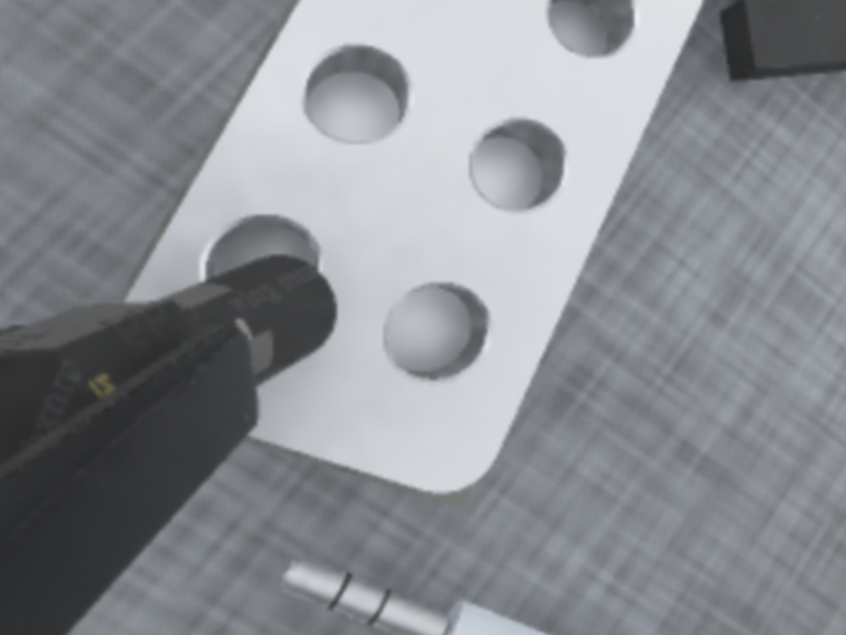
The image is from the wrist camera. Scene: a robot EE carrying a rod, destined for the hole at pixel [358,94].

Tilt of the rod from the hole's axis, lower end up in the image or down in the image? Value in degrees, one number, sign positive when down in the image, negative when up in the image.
-16

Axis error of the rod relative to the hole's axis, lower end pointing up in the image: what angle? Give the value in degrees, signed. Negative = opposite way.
16

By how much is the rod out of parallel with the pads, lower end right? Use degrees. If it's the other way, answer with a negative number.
0

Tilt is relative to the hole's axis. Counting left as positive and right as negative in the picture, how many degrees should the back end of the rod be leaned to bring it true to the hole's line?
-28°

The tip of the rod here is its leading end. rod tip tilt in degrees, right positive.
28

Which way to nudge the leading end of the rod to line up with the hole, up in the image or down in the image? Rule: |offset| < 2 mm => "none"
up
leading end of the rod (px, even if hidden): (289,304)
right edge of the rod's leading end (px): (331,310)
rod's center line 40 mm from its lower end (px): (73,412)
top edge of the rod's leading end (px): (286,263)
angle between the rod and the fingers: 7°

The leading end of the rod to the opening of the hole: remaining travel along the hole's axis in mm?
Hard to tell when looking along the axis: roughly 20 to 42 mm. A look from the side would settle it.
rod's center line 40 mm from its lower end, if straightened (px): (285,307)
